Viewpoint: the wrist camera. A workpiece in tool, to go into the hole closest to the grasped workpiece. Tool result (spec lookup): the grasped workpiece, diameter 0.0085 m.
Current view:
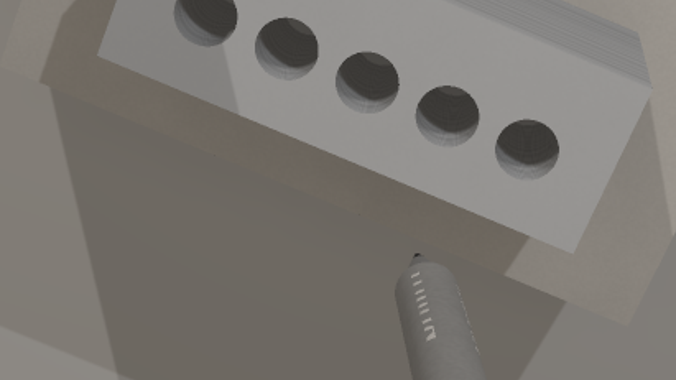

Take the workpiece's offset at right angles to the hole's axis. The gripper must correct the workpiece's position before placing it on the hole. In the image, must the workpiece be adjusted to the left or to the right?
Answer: To the right
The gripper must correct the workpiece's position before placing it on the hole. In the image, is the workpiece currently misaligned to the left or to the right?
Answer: To the left
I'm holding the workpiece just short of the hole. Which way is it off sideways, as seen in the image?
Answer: Left.
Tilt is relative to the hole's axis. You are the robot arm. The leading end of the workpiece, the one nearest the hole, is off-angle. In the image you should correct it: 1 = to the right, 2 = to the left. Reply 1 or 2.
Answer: 1
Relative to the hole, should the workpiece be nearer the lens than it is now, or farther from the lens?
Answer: Farther
